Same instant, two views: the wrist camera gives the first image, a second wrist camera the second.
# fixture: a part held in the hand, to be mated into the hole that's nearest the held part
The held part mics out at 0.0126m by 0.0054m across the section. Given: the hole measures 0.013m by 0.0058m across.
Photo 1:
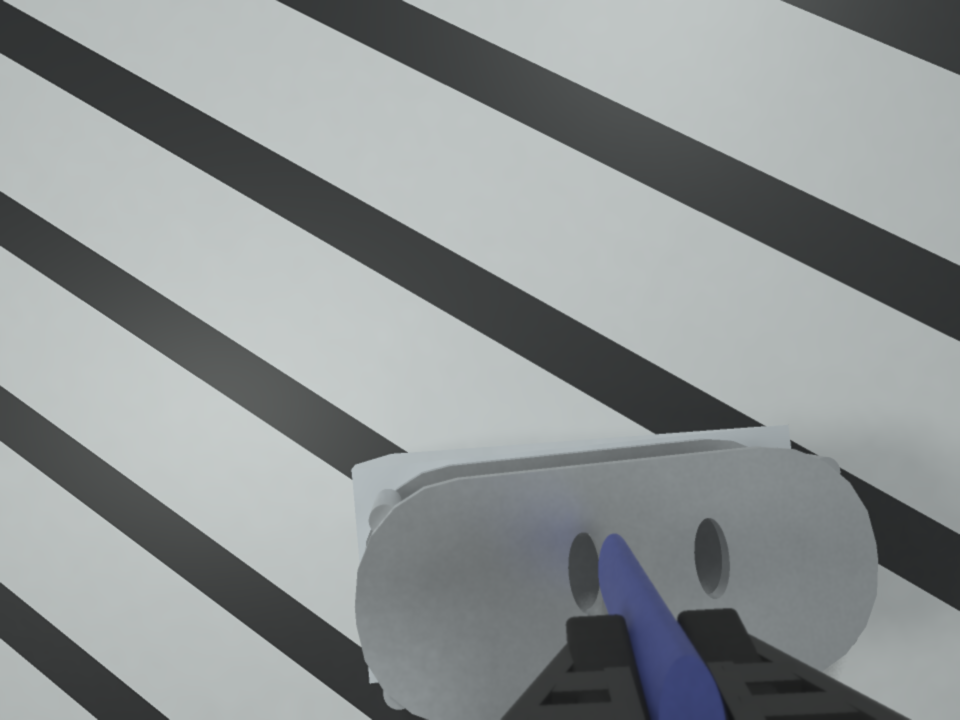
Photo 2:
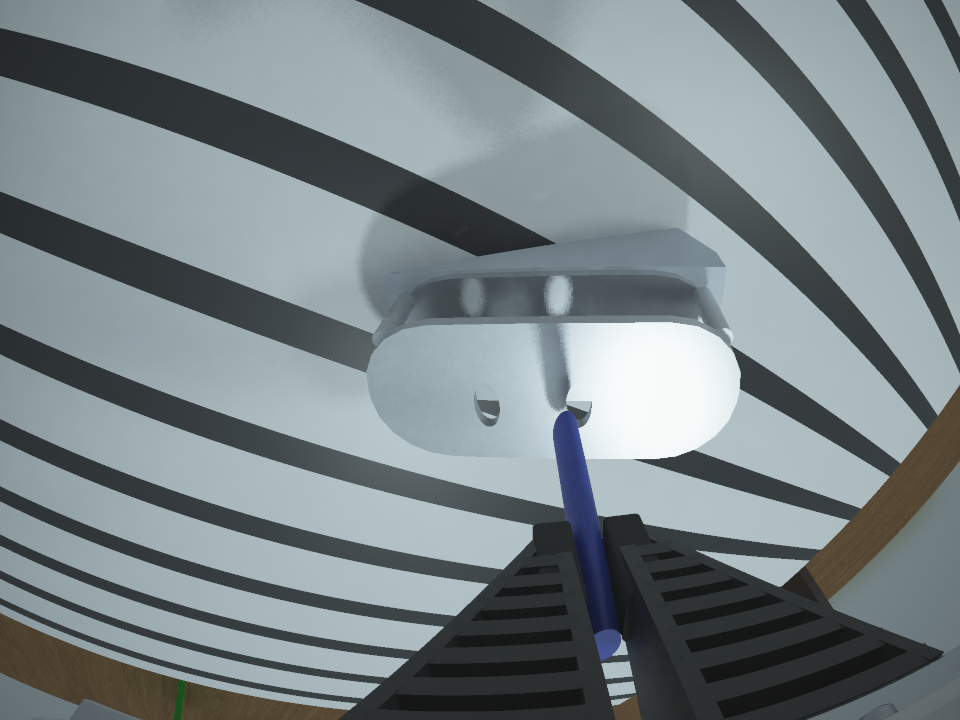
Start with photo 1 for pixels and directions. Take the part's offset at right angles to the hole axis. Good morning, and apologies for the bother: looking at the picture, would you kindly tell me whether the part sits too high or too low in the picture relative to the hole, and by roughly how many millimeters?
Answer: Too high, by 1.4 mm
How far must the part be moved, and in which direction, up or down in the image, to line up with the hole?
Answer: 1.4 mm down
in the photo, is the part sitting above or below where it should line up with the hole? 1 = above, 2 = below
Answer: 1
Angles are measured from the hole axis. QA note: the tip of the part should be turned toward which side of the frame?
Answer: Left
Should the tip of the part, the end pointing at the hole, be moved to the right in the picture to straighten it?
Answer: No
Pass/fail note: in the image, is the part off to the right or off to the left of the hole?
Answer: Off to the right
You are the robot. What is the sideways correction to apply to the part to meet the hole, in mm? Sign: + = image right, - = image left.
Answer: -2.7 mm
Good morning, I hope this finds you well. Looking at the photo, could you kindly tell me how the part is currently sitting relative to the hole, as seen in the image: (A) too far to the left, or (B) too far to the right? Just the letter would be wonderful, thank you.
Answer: B
